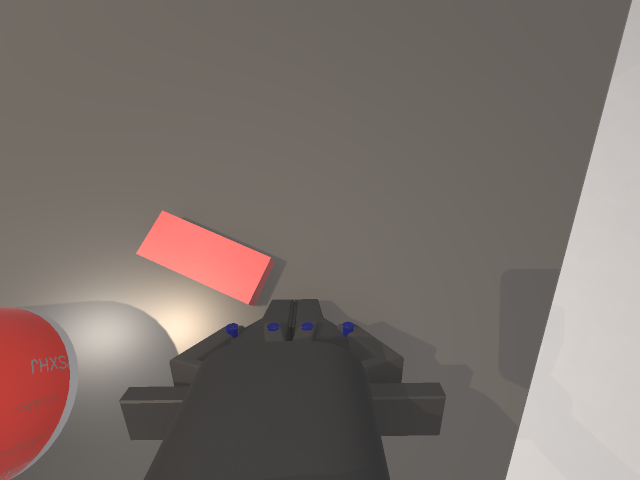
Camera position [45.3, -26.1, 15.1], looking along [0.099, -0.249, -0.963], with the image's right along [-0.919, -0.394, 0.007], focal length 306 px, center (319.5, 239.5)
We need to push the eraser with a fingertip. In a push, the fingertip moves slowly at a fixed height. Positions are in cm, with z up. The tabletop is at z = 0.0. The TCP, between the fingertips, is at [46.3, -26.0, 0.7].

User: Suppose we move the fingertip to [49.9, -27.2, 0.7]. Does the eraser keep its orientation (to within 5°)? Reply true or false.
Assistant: false
